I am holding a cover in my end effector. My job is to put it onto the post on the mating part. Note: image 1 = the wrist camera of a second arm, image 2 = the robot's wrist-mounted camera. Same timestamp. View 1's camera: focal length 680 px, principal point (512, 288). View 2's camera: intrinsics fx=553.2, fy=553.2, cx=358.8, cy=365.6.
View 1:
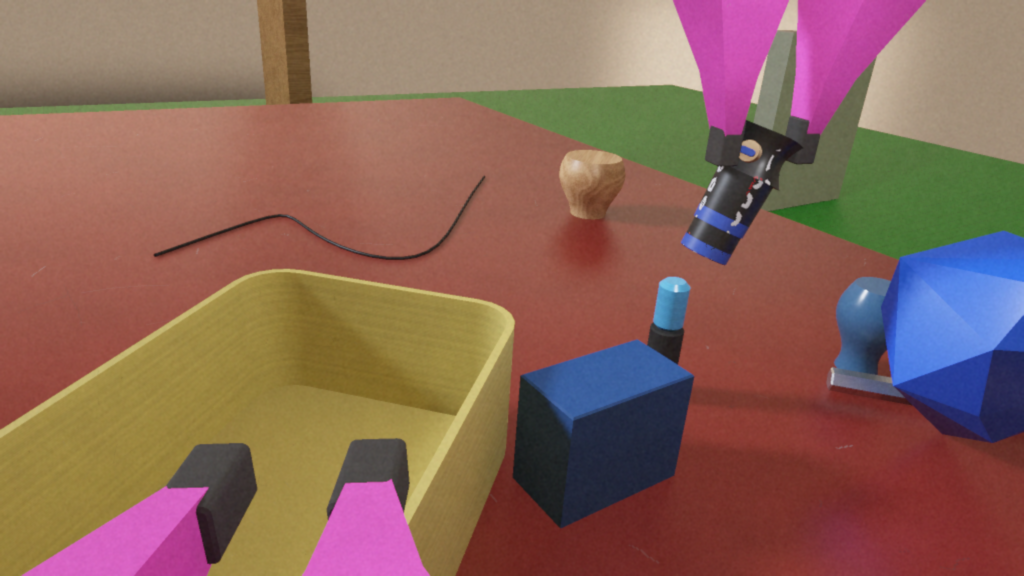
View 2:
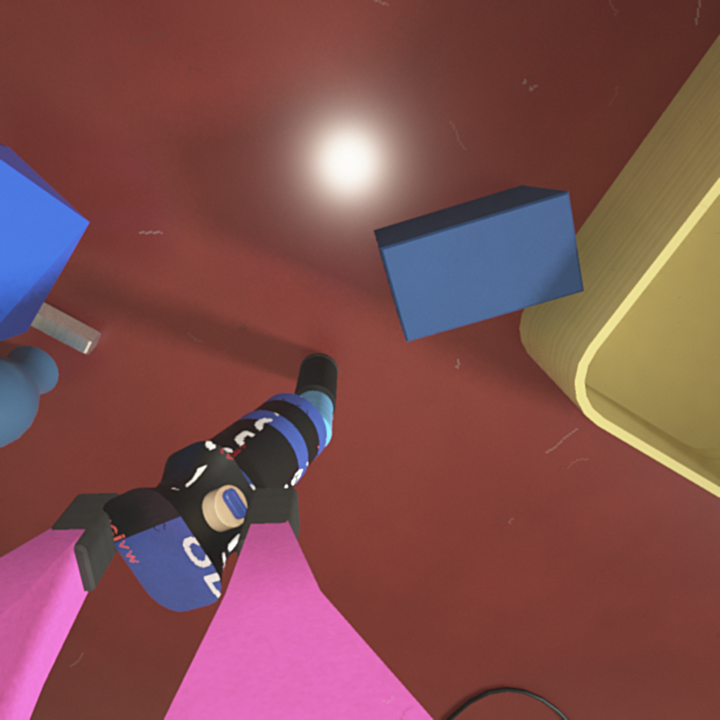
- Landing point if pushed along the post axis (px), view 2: (299, 401)
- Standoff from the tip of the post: 15 mm
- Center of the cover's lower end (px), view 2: (293, 426)
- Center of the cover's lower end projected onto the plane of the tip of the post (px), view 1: (695, 292)
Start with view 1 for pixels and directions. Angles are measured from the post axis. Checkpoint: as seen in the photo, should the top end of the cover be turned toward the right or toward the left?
left
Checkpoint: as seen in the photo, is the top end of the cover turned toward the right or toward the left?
right
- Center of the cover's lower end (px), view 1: (703, 254)
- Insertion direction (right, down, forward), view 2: [-0.02, -0.35, 0.94]
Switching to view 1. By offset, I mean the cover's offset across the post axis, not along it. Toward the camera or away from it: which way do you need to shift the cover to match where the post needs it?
Away
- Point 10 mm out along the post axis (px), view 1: (680, 256)
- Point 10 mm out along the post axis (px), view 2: (307, 454)
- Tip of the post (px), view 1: (675, 280)
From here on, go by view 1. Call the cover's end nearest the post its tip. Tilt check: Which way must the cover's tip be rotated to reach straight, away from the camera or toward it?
The tip must be rotated 15° away from the camera.
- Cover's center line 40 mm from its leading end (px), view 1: (759, 151)
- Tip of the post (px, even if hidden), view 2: (309, 436)
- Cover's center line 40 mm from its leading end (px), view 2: (186, 527)
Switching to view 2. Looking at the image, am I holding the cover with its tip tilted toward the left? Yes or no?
No
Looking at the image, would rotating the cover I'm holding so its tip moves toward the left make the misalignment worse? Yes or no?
No
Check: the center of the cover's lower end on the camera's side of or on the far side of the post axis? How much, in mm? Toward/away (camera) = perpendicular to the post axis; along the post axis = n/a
Camera's side, 10 mm
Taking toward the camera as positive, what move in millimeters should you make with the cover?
-10 mm
